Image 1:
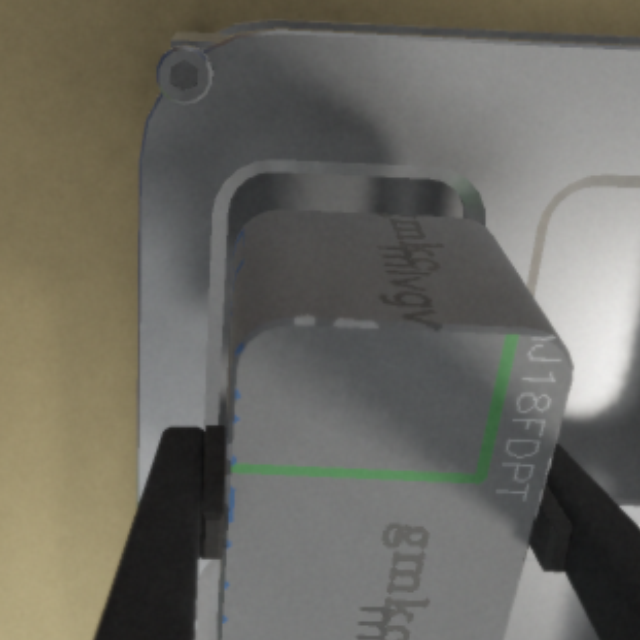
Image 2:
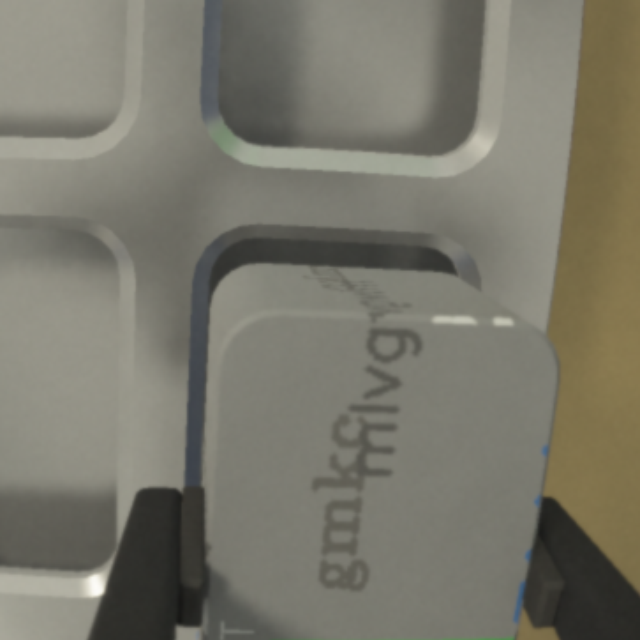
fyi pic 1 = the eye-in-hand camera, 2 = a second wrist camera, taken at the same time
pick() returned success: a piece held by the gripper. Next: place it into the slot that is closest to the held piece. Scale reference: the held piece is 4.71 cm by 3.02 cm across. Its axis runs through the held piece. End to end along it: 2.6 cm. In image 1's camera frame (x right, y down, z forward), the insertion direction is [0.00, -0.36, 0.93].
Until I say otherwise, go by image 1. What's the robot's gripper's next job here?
Swing the piece's rear end 2° right and 5° towards the camera, pivoting on its leading end. Then slide it straight in.
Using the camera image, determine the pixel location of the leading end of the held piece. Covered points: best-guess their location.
[348, 388]
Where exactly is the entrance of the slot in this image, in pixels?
[336, 351]
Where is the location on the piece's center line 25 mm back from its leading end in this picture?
[376, 530]
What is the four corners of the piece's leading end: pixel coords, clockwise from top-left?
[240, 209], [500, 221], [437, 535], [223, 526]
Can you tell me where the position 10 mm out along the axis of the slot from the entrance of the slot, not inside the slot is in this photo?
[345, 386]
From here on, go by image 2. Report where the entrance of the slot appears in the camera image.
[326, 433]
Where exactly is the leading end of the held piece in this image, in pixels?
[334, 471]
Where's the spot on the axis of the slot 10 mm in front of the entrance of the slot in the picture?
[337, 469]
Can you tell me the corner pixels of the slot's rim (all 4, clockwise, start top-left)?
[211, 238], [471, 252], [421, 595], [194, 591]
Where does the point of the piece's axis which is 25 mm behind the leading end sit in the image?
[372, 570]
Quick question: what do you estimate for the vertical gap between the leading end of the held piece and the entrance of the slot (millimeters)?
10.6 mm
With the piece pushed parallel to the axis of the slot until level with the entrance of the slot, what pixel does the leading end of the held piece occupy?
[324, 433]
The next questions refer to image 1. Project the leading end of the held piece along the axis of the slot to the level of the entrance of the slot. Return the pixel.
[338, 351]
